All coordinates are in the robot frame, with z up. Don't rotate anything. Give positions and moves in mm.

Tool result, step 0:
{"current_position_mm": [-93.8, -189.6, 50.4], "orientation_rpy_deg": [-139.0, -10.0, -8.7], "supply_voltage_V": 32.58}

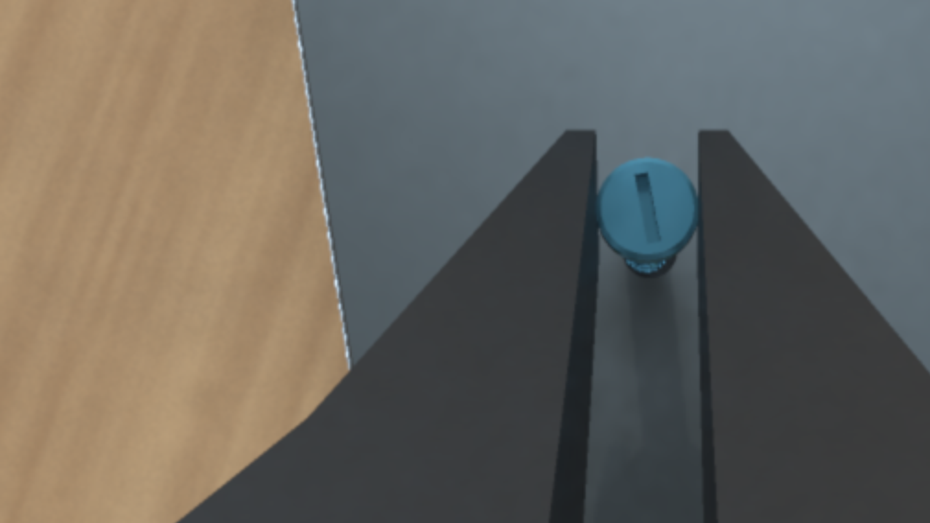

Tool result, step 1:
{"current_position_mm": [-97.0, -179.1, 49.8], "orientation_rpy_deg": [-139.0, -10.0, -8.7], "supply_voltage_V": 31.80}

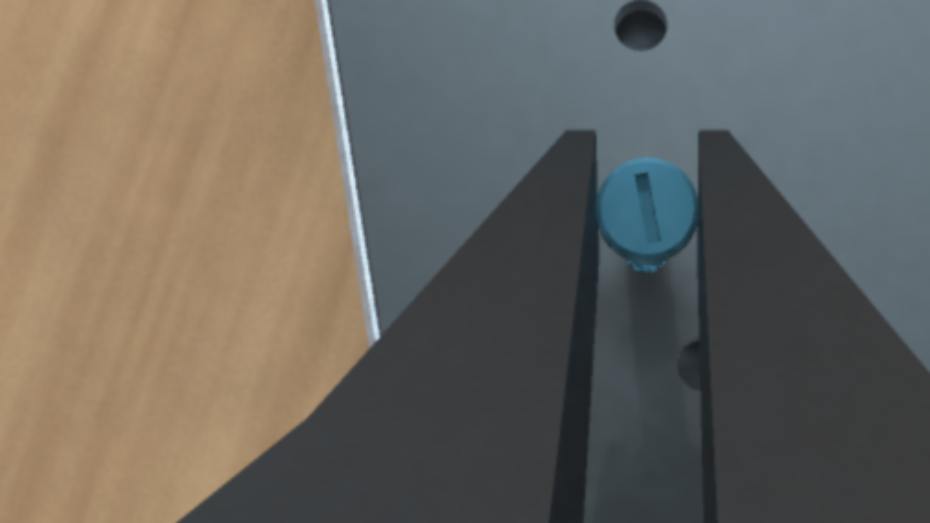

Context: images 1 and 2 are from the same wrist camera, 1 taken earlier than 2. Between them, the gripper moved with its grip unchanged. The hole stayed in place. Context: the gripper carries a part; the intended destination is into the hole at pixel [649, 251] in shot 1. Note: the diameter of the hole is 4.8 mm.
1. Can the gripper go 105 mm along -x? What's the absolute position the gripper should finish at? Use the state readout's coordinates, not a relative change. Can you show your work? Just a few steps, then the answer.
Now at [-97.0, -179.1, 49.8]
Move by [-105.0, 0.0, 0.0]
x: -97.0 - 105.0 = -202.0
y: -179.1 + 0.0 = -179.1
z: 49.8 + 0.0 = 49.8
So: [-202.0, -179.1, 49.8]

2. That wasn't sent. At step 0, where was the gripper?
[-93.8, -189.6, 50.4]
